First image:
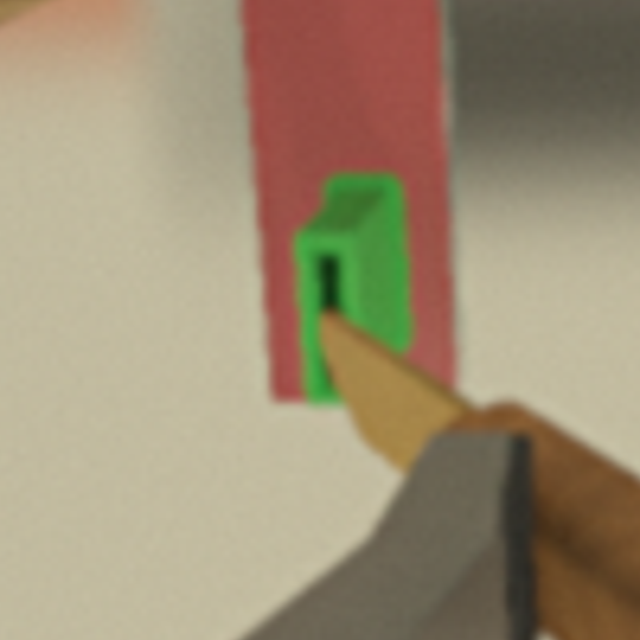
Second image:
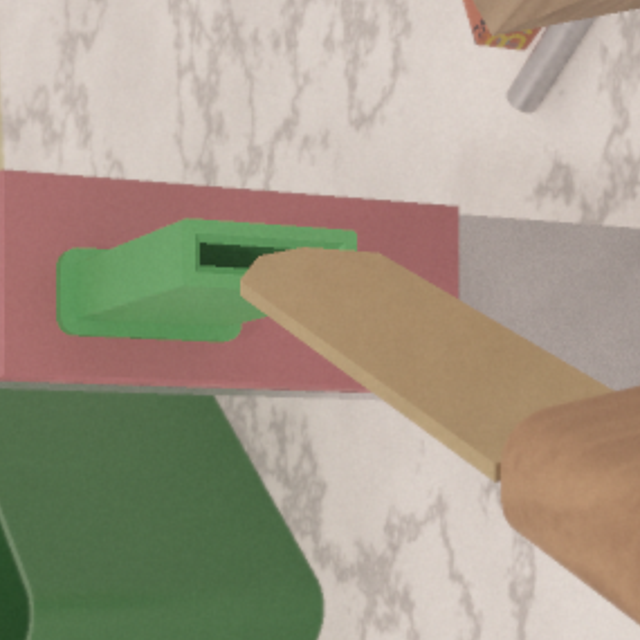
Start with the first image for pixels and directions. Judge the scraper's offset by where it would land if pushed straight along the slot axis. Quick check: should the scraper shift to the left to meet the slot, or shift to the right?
It should shift to the left.
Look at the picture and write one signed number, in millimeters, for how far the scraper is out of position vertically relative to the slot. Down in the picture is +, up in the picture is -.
+3.4 mm
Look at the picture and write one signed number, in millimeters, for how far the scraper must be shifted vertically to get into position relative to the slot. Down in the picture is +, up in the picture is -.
-3.4 mm
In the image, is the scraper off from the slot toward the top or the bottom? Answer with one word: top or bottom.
bottom
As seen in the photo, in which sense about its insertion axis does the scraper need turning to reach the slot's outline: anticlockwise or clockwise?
clockwise
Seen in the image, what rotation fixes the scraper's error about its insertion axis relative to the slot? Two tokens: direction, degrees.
clockwise 14.1
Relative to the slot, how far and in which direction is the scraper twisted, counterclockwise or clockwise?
It's twisted 14.1° counterclockwise.
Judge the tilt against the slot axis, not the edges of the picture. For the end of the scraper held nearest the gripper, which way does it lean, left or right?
right
